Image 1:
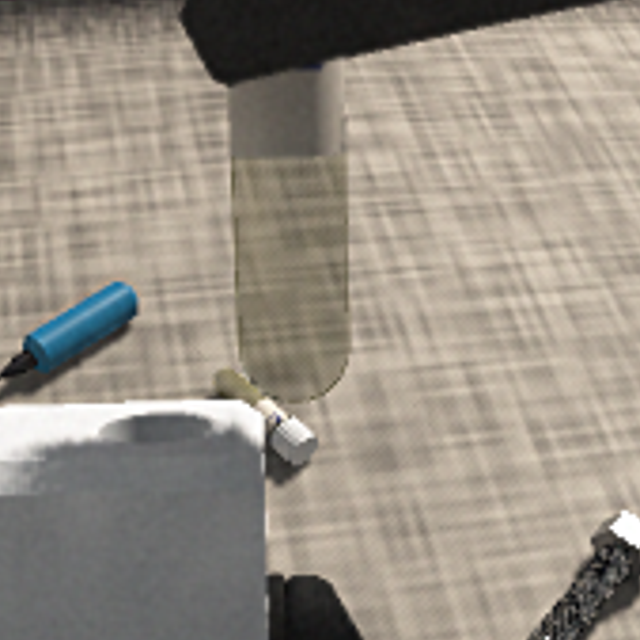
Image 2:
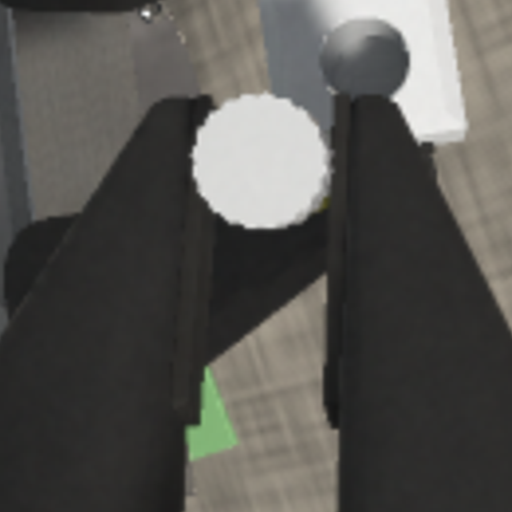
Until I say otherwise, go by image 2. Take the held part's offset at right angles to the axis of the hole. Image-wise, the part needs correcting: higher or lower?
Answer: Higher

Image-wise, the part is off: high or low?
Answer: Low

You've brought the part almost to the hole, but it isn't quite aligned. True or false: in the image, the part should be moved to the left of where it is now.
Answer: False

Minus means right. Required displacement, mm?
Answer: -5.7 mm
